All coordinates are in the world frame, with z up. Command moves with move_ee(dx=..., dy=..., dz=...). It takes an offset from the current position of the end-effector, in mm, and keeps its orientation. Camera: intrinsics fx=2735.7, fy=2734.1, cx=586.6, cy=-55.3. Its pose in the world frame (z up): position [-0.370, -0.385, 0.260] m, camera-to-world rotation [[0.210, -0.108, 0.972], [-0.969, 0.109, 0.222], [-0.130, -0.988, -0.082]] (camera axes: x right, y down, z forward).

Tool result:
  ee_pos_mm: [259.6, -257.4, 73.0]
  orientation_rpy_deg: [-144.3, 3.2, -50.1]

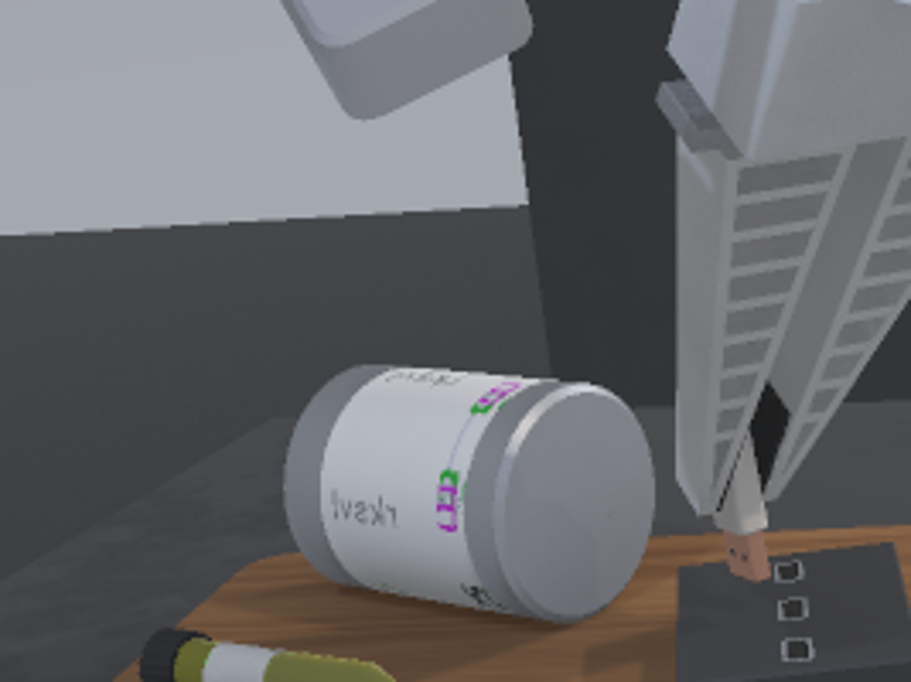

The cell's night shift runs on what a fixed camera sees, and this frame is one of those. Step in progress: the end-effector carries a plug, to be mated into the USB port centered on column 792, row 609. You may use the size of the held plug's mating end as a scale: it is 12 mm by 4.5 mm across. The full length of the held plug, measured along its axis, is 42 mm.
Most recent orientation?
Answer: [-144.3, 3.2, -50.1]
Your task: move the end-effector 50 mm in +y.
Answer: move_ee(dx=0.0, dy=50.0, dz=0.0)
